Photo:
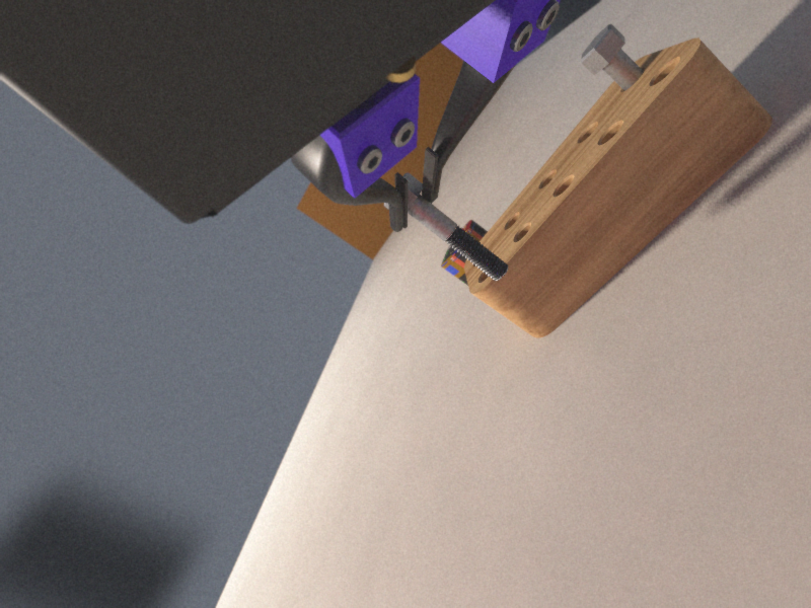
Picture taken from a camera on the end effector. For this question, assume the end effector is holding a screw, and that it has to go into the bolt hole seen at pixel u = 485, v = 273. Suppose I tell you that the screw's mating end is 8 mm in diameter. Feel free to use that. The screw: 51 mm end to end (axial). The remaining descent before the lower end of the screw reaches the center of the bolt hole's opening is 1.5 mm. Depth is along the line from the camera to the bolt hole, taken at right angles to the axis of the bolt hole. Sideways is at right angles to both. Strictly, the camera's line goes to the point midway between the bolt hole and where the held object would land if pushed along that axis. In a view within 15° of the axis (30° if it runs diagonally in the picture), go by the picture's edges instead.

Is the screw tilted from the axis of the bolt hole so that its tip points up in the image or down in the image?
down
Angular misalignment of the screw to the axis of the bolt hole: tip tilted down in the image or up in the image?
down
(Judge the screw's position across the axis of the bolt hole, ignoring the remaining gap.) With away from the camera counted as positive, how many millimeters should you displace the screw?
18 mm
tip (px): (501, 273)
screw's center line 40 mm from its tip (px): (418, 207)
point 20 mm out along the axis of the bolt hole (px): (449, 247)
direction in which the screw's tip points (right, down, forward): [0.80, 0.57, 0.20]
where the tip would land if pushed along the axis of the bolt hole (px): (504, 275)
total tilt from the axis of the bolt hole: 2 deg
